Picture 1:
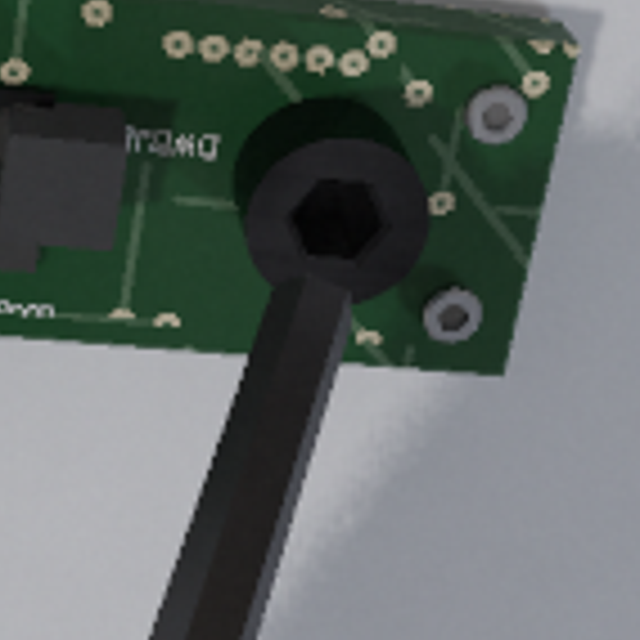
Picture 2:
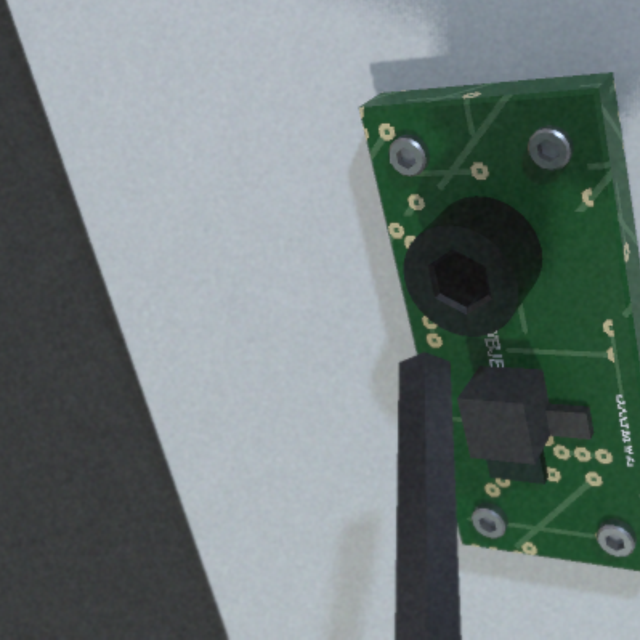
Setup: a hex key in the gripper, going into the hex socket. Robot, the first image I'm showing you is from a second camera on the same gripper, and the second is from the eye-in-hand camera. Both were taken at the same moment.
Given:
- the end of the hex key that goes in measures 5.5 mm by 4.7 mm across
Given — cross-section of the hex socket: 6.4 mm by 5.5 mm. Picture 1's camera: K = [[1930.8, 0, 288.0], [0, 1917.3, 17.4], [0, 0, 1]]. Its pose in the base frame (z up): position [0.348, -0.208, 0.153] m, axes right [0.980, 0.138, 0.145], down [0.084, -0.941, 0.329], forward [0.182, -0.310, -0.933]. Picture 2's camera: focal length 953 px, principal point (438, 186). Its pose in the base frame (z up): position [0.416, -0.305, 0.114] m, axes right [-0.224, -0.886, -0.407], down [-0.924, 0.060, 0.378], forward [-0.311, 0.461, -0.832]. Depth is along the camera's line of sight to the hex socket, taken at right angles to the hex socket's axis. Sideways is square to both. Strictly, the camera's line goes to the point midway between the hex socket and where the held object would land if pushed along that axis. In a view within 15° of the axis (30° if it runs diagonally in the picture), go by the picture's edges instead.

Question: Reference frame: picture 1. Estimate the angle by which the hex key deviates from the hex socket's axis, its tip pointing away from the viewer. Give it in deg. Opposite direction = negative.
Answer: -11
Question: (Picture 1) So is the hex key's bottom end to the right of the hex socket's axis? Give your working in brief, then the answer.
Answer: Tip at (314, 300), hex socket at (338, 224)
Gap along the axis ≈ 11.0 mm
Pushed straight in, it lands at (288, 224)
Its miss has a component of 47.3 px to the left
Scale that way ≈ 14.85 px/mm
Offset = 47.3 / 14.85 = 3.2 mm
Answer: No
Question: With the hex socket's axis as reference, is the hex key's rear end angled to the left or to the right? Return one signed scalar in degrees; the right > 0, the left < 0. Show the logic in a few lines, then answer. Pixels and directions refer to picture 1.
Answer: Tip at (314, 300)
20 mm back along its center line: (229, 559)
If it were straight, that would be at (374, 478)
The difference has a component of 167.9 px to the left
At about 18.88 px/mm, that's 167.9 / 18.88 = 8.9 mm
Its rear end leans asin(8.9 / 20) = 26° that way, so its tip points to the right
Answer: -26
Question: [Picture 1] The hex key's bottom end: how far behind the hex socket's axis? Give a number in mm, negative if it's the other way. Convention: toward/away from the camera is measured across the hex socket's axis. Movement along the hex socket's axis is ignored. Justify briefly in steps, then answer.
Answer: Picture 1: tip at (314, 300), hex socket at (338, 224)
Picture 2: tip at (424, 369), hex socket at (459, 282)
Let g be the gap along the axis, d the offset away from picture 1's camera, and s the offset to the right in picture 1
s ≈ -3.2 mm
In picture 1 it looks 3.9 mm out along the axis: 0.46 g + 0.89 d + 0.02 s = 3.9
In picture 2 it looks 8.3 mm out along the axis: 0.6 g - 0.77 d - 0.22 s = 8.3
Solving: g = 11.0 mm, d = -1.3 mm
Answer: -1.3
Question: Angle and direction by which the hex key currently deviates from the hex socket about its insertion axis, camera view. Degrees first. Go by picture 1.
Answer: 15° clockwise
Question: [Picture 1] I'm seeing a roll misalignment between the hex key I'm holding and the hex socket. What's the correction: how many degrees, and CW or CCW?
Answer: 15° CCW
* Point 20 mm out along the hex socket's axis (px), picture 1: (397, 371)
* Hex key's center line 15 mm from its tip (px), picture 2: (426, 511)
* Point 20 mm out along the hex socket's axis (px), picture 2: (367, 391)
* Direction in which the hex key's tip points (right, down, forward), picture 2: [-0.02, -0.61, 0.79]
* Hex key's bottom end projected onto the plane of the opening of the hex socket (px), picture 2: (469, 311)
